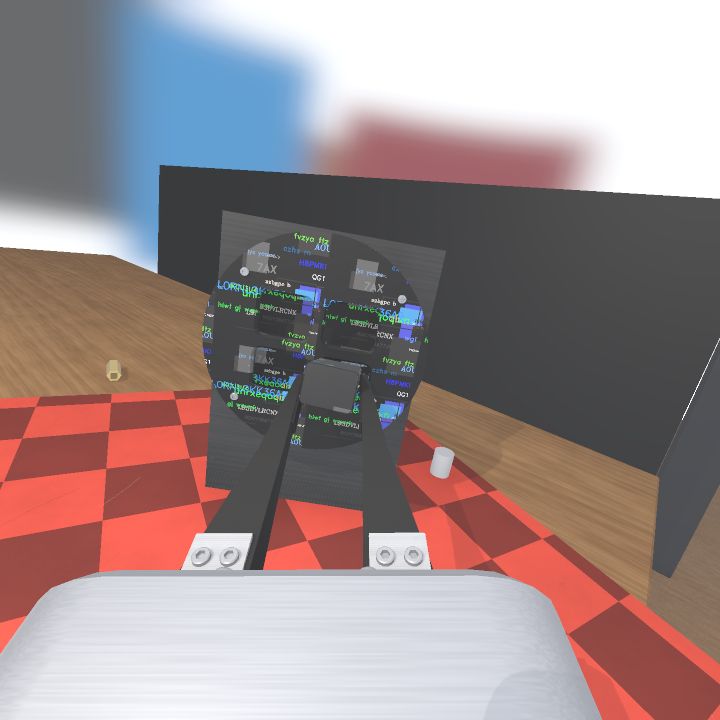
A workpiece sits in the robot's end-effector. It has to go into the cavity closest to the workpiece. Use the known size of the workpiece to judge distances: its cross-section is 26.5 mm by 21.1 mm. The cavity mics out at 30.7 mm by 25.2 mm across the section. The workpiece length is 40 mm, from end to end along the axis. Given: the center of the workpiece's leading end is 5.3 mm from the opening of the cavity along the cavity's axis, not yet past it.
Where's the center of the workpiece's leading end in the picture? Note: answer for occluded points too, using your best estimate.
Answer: [336, 379]
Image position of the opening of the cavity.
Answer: [341, 381]
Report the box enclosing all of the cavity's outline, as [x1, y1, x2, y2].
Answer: [313, 357, 370, 405]
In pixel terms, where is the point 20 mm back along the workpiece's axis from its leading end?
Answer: [333, 383]
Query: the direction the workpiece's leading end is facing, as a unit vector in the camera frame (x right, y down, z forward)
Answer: [0.03, -0.05, 1.00]
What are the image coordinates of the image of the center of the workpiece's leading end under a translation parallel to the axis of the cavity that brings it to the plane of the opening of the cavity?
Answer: [337, 376]
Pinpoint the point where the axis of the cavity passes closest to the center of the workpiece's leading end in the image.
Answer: [341, 385]
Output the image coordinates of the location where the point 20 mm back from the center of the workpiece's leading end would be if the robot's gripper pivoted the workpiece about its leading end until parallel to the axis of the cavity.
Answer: [333, 392]
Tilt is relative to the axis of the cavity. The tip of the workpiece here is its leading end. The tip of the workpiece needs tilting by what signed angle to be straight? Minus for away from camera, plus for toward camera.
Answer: +14°
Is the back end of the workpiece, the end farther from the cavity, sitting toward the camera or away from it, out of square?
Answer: Toward the camera
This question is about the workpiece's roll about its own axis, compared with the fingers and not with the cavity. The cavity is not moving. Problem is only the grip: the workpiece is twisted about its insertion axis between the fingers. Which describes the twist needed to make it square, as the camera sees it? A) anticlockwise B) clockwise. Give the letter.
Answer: A
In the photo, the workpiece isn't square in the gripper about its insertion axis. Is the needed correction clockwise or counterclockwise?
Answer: Counterclockwise
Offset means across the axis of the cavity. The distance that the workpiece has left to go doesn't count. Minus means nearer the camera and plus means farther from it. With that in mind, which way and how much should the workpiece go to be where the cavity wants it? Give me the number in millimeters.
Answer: +3 mm
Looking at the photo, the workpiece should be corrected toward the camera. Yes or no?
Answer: No
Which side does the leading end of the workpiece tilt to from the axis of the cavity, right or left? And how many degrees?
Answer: 4° right
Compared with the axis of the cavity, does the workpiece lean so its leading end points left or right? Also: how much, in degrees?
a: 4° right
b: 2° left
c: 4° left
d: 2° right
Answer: a
